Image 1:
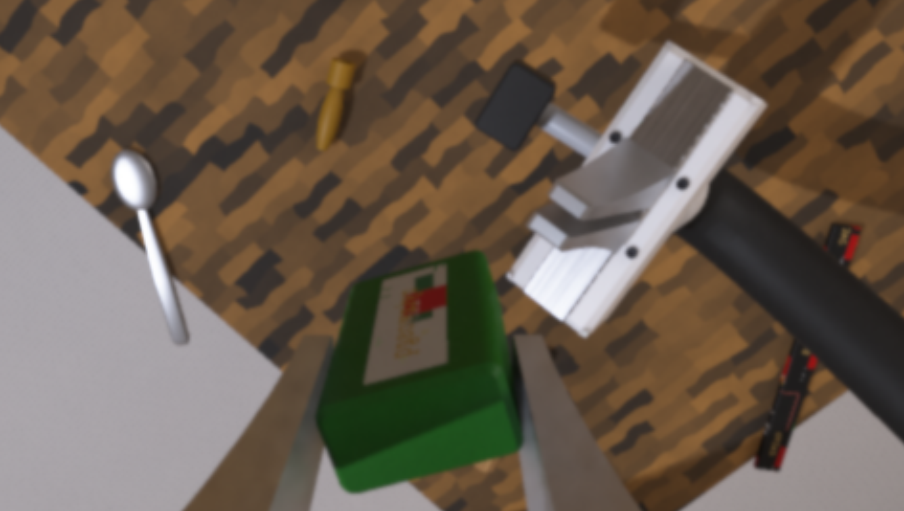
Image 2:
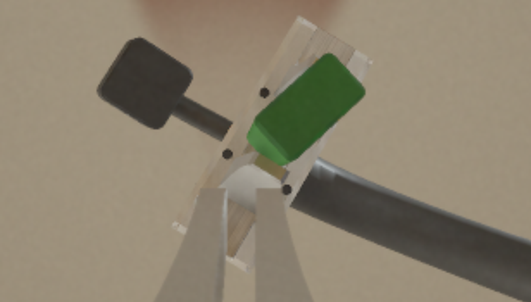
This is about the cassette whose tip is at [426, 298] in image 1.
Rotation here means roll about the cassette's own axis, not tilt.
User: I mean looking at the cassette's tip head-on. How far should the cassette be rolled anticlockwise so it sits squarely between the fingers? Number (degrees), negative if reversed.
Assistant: 16.7
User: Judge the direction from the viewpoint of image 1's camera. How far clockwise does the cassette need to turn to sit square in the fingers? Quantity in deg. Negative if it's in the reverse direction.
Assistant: 16.7
